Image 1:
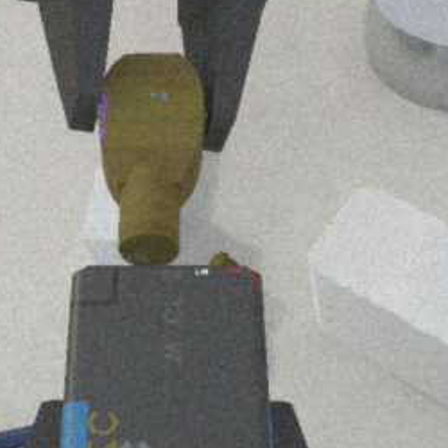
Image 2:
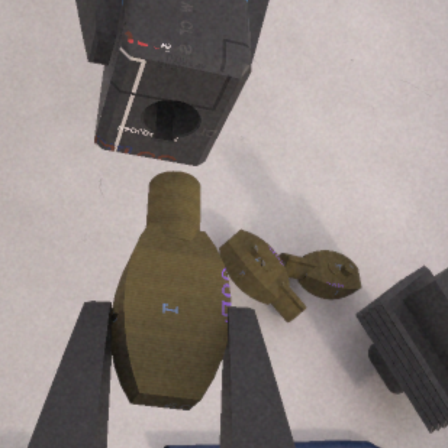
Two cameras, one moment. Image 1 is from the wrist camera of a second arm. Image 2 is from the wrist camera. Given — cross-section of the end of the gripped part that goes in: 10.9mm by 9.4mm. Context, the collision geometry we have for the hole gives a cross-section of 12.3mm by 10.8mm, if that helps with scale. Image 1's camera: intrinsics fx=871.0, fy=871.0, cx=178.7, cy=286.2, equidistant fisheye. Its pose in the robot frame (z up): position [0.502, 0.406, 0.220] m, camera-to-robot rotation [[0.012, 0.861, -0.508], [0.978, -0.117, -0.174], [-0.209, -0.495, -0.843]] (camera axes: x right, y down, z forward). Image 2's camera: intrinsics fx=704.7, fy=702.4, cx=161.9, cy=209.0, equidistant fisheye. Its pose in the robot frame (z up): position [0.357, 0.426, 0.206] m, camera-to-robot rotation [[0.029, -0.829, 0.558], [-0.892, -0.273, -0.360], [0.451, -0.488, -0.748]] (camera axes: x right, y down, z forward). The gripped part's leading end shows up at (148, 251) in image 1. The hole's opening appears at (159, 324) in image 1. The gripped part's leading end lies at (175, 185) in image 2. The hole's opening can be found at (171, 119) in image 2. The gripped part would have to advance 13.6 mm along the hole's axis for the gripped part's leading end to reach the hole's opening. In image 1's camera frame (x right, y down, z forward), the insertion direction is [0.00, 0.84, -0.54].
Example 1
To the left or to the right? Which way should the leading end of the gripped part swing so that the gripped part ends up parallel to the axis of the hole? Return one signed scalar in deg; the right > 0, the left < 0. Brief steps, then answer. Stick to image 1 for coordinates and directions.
Leading end at (148, 251)
30 mm back along its center line: (151, 107)
If it were straight, that would be at (151, 107)
The difference has a component of 0.1 px to the right
At about 5.87 px/mm, that's 0.1 / 5.87 = 0.0 mm
Its tail end leans asin(0.0 / 30) = 0° that way
Answer: 0
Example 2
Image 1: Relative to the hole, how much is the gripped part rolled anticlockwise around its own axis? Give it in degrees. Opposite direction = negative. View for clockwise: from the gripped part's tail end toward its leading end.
-1
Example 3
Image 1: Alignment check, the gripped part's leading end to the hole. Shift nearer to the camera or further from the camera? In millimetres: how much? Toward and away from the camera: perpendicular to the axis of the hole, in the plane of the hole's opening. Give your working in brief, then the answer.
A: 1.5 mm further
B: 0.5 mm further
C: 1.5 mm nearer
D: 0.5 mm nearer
Image 1: leading end at (148, 251), hole at (159, 324)
Image 2: leading end at (175, 185), hole at (171, 119)
Let g be the gap along the axis, d the offset away from image 1's camera, and s the offset to the right in image 1
s ≈ -1.7 mm
In image 1 it looks 11.0 mm out along the axis: 0.86 g - 0.5 d = 11.0
In image 2 it looks 11.7 mm out along the axis: 0.77 g + 0.62 d - 0.13 s = 11.7
Solving: g = 13.7 mm, d = 1.5 mm
Answer: C
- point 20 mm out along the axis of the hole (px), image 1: (160, 211)
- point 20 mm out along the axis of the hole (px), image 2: (166, 209)
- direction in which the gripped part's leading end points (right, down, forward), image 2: [0.05, -0.85, 0.53]
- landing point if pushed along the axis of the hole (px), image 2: (177, 126)
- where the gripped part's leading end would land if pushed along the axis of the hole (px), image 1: (147, 330)
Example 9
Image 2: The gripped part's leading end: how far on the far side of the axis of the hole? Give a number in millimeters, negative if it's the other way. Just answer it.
1.9
